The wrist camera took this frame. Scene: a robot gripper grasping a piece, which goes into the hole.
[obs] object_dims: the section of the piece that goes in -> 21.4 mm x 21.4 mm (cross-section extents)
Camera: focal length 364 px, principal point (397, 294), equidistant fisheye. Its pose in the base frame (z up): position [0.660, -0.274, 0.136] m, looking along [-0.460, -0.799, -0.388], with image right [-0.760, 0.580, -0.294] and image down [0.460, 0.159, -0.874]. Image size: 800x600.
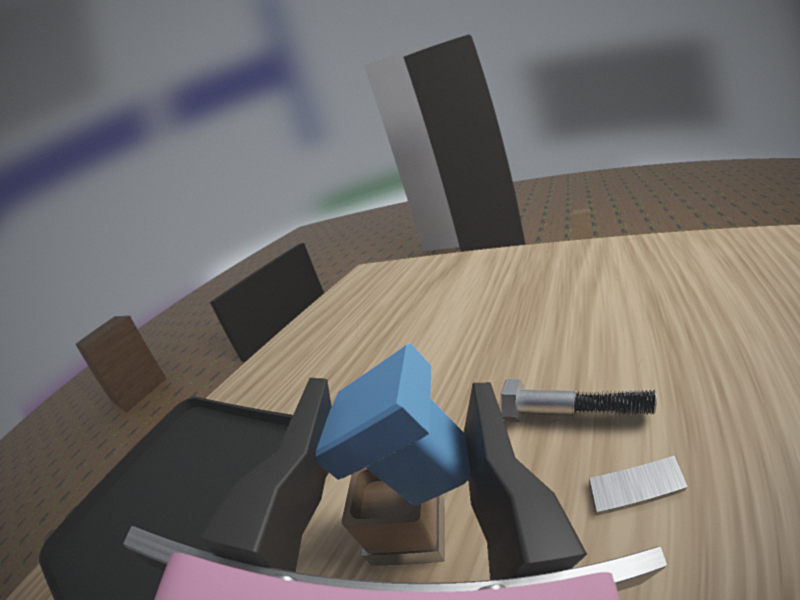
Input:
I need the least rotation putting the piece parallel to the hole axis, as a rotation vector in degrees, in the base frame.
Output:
[-20, -14, 0]
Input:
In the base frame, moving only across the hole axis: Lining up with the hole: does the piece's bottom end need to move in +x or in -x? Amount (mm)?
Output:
+x, 14.8 mm
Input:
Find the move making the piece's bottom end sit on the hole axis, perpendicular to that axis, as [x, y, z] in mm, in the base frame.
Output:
[14.8, -18.9, 0.0]
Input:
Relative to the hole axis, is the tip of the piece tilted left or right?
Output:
right
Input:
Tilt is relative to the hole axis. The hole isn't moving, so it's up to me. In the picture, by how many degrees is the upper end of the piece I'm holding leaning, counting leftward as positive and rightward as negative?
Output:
20°
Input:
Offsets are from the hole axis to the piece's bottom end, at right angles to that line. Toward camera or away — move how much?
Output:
13.2 mm away from the camera.
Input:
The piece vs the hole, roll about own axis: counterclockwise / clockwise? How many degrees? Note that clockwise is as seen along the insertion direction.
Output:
counterclockwise, 2°
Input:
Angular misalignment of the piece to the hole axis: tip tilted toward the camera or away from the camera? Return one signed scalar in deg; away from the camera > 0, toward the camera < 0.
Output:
-15
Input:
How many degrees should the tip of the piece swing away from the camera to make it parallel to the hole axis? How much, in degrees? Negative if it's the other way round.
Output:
15
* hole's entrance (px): (383, 491)
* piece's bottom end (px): (442, 471)
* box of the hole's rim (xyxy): [348, 463, 415, 519]
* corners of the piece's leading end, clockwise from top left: (419, 462), (466, 437), (469, 481), (415, 506)
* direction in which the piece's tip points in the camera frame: [0.64, 0.74, 0.20]
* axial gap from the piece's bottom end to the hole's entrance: 12.8 mm
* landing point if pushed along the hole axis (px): (450, 493)
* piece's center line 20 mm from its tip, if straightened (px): (425, 428)
